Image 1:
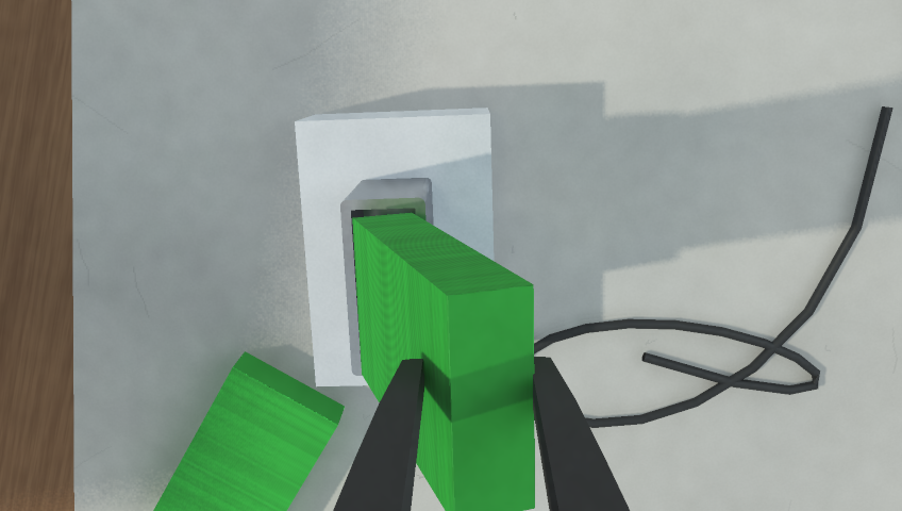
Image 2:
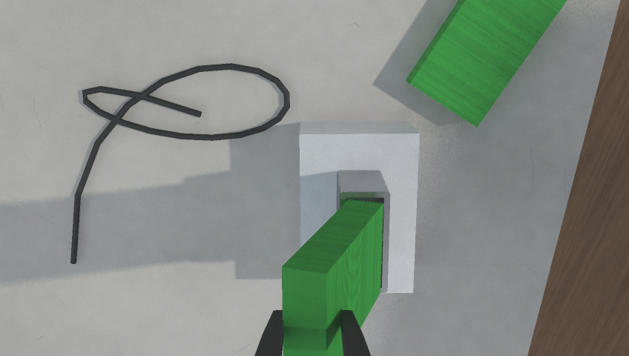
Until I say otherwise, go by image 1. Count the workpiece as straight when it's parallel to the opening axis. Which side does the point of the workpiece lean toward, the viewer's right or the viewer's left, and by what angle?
The viewer's left, 18.4°
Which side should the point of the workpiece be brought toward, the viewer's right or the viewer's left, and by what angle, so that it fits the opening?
The viewer's right, 18.4°
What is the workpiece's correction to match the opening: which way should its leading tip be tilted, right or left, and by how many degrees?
Right, 18.4 degrees
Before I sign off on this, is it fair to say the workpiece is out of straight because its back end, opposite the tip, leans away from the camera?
No
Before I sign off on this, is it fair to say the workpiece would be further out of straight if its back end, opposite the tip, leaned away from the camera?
No
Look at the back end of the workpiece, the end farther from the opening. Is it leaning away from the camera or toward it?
Toward it
